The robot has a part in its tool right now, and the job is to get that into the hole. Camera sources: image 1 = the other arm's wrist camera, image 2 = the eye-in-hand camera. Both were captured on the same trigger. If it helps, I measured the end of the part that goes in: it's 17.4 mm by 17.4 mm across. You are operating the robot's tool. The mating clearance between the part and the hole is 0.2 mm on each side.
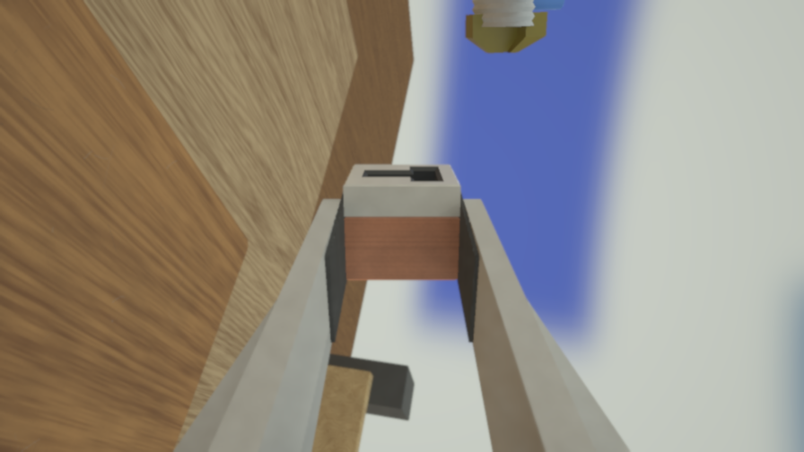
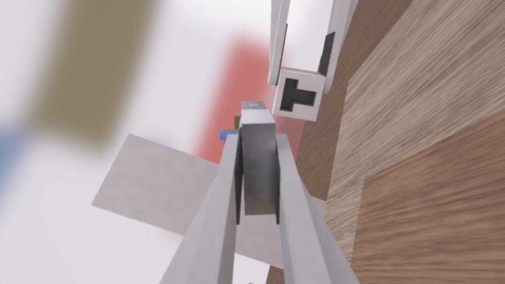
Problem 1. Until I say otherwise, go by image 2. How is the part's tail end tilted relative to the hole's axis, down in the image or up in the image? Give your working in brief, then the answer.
Tip at [251, 128]
50 mm back along its center line: [257, 158]
If it were straight, that would be at [250, 168]
The difference has a component of 10.3 px up in the image
At about 2.45 px/mm, that's 10.3 / 2.45 = 4.2 mm
Its tail end leans asin(4.2 / 50) = 5° that way, so its tip points down in the image
Answer: Up

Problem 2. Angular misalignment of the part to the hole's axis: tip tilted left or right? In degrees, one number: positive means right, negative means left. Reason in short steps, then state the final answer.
Tip at [251, 128]
50 mm back along its center line: [257, 158]
If it were straight, that would be at [250, 168]
The difference has a component of 6.4 px right
At about 2.67 px/mm, that's 6.4 / 2.67 = 2.4 mm
Its tail end leans asin(2.4 / 50) = 3° that way, so its tip points left
Answer: -3

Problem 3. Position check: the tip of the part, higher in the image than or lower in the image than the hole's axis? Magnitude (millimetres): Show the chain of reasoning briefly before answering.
Tip at [251, 128], hole at [298, 96]
Gap along the axis ≈ 29.8 mm
Pushed straight in, it lands at [251, 113]
Its miss has a component of 17.0 px down in the image
Scale that way ≈ 1.62 px/mm
Offset = 17.0 / 1.62 = 10.5 mm
Answer: Lower, 10.5 mm

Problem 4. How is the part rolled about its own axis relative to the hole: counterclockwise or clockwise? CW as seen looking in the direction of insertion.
Counterclockwise

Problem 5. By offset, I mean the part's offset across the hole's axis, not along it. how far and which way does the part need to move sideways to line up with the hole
28.2 mm right

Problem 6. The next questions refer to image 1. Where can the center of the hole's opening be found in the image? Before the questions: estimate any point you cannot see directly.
[401, 173]

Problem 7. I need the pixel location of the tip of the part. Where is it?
[500, 52]

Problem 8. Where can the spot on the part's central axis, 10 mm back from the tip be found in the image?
[501, 11]

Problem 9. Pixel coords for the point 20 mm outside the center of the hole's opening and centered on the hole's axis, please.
[401, 92]

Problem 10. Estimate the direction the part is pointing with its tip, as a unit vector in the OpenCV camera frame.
[0.03, 0.93, 0.38]

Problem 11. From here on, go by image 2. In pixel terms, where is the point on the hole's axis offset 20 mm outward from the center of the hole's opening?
[303, 104]

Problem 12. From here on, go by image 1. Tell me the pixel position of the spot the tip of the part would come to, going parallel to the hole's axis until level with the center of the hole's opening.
[494, 163]

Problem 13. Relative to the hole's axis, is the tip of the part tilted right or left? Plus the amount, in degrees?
Right, 1 degree

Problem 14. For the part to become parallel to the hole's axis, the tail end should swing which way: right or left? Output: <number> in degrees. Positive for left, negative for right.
-1
